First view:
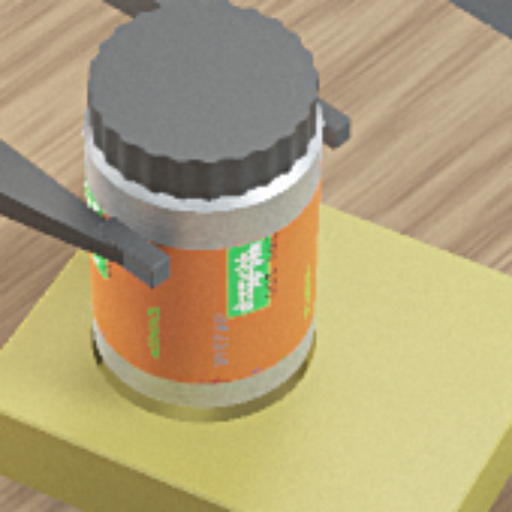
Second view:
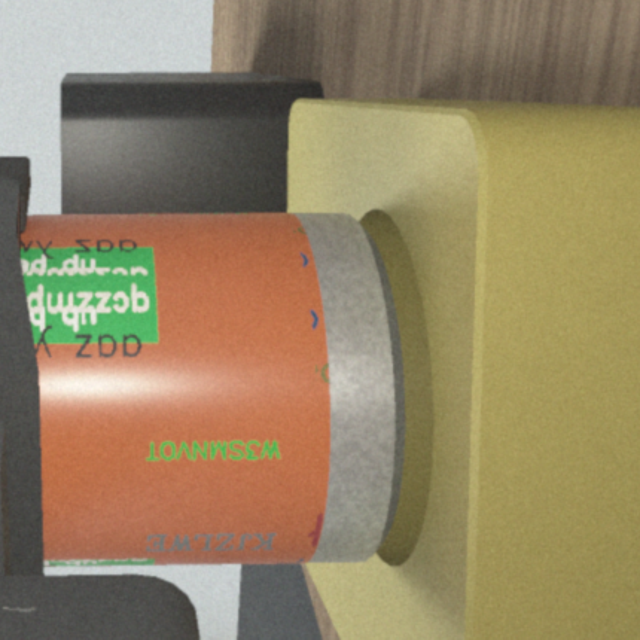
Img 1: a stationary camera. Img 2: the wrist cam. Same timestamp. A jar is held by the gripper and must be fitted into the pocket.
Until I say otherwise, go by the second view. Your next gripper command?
It's lined up and straight, so guide it straight in.

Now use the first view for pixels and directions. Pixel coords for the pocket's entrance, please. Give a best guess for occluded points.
(203,336)

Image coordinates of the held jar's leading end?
(204,328)

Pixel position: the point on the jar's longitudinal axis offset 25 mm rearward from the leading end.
(203,259)

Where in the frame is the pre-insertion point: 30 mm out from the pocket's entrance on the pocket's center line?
(203,253)

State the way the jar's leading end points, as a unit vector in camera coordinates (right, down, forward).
[0.00, 0.60, 0.80]

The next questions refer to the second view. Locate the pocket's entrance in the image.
(377,382)

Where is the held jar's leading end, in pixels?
(358,382)

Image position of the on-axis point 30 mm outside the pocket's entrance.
(190,384)

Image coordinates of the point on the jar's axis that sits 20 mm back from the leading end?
(233,384)

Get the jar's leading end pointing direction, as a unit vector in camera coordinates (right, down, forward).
[1.00, -0.01, 0.02]

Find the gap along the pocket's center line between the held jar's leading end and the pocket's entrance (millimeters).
3

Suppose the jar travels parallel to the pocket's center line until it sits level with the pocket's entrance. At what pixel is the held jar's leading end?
(377,382)

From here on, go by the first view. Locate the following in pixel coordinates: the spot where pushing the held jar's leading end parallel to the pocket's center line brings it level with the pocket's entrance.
(204,336)
